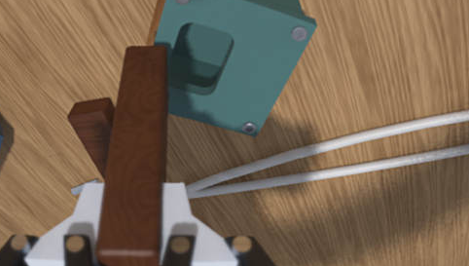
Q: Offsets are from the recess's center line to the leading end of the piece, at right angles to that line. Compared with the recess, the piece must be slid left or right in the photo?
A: Right
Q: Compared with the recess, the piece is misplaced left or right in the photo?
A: Left
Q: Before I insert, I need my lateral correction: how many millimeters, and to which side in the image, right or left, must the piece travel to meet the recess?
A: 19.0 mm, right
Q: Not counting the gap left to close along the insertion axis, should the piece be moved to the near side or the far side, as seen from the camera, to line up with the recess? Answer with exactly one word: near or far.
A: near
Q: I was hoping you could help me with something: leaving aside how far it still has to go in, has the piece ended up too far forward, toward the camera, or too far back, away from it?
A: back
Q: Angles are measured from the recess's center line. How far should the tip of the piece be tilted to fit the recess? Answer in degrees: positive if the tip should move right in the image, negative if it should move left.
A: +6°
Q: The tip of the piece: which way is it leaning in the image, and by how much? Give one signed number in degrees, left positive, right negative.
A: 6°
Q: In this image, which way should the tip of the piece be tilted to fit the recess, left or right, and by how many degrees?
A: Right, 6 degrees
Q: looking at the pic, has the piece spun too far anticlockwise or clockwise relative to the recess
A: anticlockwise
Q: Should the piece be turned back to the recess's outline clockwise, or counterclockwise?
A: clockwise
